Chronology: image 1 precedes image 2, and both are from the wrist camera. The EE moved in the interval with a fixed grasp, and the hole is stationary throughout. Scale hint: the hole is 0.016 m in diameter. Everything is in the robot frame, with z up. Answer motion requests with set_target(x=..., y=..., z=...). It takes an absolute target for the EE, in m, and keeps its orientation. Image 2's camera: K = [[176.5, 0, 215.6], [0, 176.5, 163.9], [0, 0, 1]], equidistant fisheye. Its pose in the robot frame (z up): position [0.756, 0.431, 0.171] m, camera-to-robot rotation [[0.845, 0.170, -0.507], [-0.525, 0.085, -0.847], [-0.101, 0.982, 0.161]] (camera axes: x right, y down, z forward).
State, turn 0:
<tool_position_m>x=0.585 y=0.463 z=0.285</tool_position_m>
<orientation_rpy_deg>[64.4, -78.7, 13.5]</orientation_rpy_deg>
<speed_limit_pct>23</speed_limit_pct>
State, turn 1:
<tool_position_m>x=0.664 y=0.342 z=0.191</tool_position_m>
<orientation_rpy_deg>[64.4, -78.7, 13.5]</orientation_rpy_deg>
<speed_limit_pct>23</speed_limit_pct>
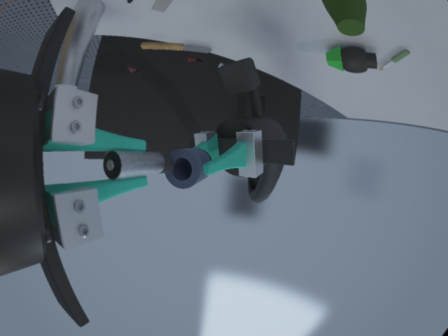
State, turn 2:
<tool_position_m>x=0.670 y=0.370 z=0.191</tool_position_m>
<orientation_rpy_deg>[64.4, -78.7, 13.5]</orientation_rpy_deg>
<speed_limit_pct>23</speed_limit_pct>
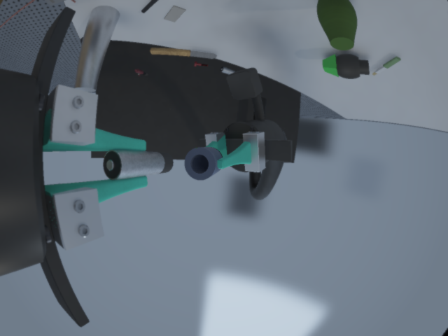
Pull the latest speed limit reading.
23%
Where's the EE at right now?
x=0.670 y=0.370 z=0.191
